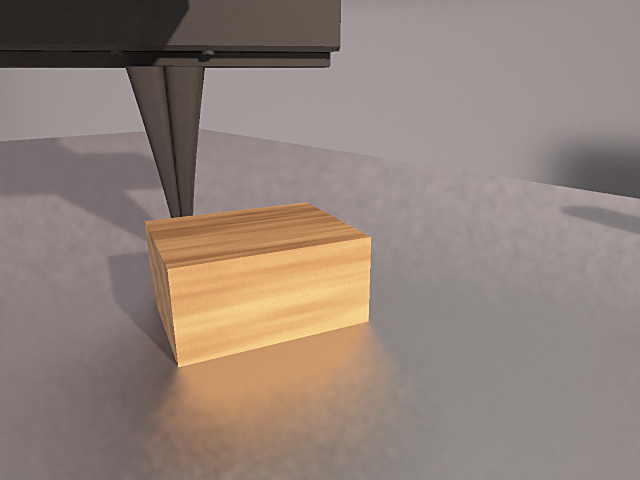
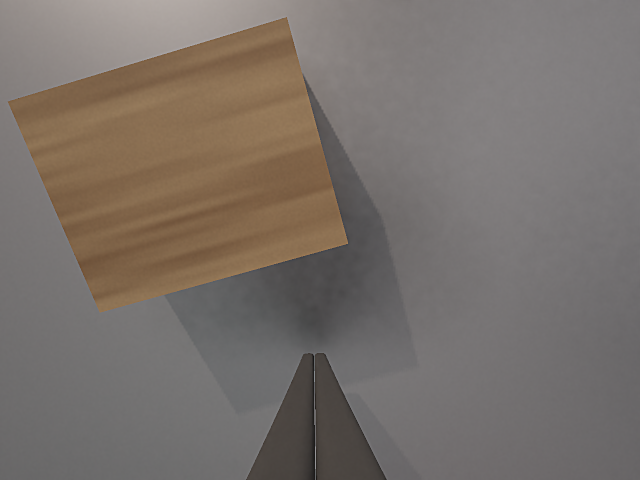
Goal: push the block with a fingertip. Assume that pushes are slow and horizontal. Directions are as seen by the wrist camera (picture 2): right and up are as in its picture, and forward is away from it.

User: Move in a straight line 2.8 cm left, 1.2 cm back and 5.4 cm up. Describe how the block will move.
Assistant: It slides along with almost no turn.

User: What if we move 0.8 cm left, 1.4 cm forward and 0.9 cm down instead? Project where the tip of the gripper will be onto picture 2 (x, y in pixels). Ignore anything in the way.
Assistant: (291, 382)

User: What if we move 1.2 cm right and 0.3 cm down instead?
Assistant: (353, 381)

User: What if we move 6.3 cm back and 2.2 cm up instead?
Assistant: (307, 376)
